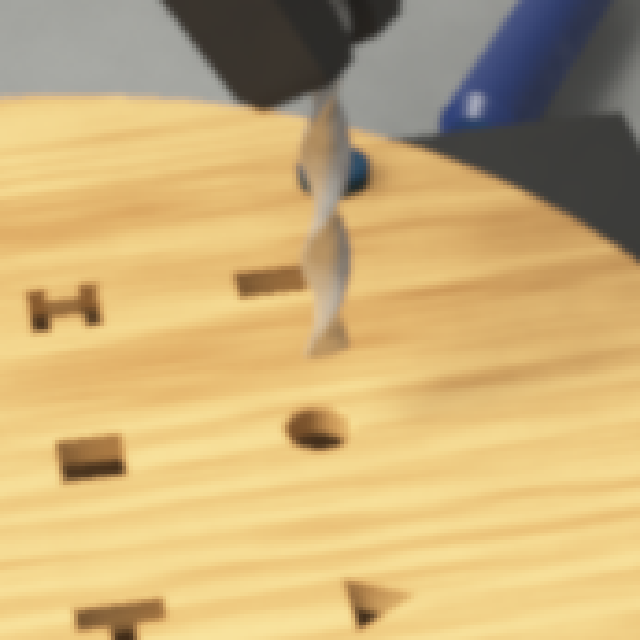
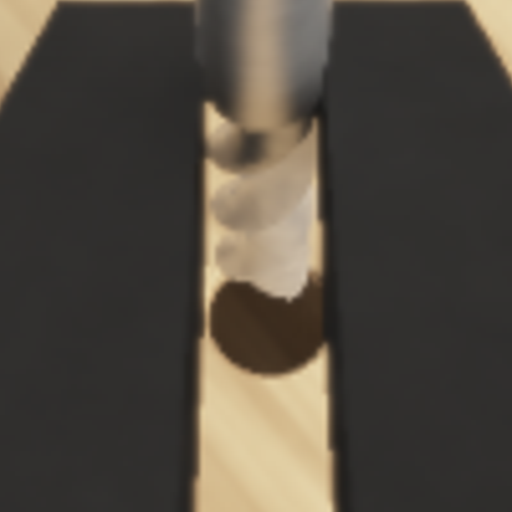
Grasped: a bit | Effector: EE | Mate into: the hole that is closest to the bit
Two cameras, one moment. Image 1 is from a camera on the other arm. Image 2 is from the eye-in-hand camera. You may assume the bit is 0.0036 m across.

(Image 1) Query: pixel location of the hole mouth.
[319, 427]
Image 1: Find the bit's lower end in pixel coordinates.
[326, 349]
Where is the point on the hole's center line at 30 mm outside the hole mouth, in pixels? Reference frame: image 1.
[315, 74]
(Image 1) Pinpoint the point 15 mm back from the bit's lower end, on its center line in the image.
[325, 174]
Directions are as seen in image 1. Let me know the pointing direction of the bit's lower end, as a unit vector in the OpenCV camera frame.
[0.05, 0.76, 0.64]
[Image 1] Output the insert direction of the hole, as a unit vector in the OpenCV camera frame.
[0.05, 0.76, 0.64]
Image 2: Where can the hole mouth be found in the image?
[269, 312]
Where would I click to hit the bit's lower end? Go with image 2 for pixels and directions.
[262, 264]
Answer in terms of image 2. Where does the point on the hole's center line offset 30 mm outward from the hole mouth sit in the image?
[270, 143]
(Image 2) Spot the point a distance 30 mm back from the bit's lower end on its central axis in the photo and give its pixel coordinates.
[262, 66]
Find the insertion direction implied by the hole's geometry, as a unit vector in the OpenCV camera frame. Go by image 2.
[0.00, 0.27, 0.96]
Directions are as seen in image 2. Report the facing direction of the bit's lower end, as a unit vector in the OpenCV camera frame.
[0.00, 0.27, 0.96]
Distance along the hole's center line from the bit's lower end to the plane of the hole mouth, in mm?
7.3 mm
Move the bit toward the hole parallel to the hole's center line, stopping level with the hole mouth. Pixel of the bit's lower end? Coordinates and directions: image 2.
[262, 298]
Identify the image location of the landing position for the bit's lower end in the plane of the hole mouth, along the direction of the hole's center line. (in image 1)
[327, 427]
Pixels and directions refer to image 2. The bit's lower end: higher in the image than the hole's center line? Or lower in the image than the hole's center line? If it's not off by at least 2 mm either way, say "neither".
neither
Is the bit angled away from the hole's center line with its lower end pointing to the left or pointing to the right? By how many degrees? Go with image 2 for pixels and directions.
0°
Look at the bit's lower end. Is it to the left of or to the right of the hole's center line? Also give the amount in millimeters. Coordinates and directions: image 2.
Left, 0.3 mm
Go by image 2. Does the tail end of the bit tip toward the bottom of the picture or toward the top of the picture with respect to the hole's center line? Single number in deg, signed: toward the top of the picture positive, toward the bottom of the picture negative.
0
